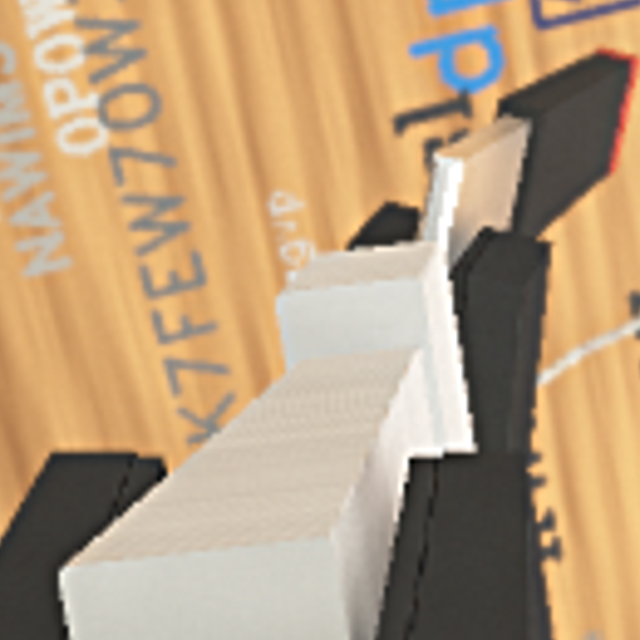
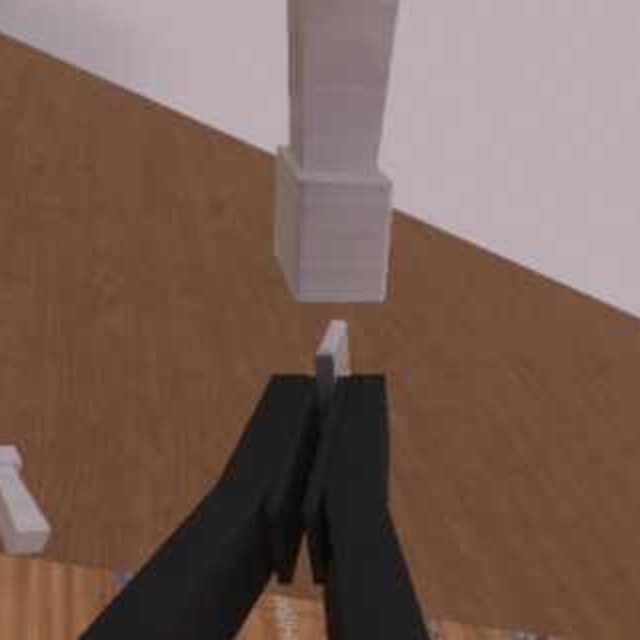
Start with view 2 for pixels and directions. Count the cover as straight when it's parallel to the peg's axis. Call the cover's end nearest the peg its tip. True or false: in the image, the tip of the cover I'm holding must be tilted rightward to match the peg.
True
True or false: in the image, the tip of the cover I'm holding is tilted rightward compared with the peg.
False
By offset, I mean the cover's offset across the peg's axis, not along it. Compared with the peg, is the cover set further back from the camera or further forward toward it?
Further forward
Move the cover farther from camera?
Yes
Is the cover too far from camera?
No
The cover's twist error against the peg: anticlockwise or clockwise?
The twist error is anticlockwise.
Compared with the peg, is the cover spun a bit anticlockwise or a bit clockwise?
anticlockwise
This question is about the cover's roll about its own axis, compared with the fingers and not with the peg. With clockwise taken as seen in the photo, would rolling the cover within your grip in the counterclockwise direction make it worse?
Yes
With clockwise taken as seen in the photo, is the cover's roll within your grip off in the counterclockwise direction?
Yes
